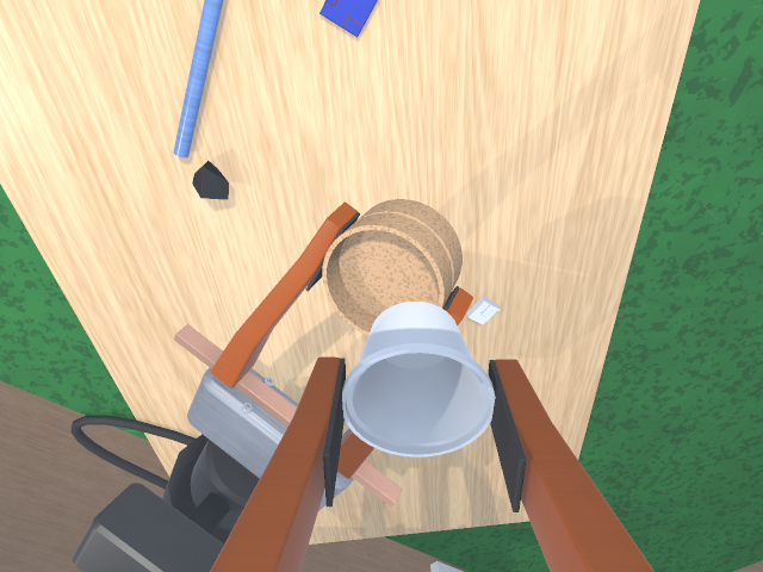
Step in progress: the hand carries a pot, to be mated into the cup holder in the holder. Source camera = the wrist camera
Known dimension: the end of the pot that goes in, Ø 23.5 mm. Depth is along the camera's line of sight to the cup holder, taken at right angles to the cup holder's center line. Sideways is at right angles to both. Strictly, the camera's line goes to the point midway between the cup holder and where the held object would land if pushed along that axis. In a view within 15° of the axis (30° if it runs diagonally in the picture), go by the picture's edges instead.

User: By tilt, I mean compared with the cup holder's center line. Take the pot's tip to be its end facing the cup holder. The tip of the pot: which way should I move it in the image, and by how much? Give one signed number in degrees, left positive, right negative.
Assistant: -19°
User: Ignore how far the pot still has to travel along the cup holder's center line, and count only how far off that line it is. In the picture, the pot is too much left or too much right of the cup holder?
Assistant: Too much right
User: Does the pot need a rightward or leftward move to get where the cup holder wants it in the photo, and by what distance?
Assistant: Leftward, 16.1 mm
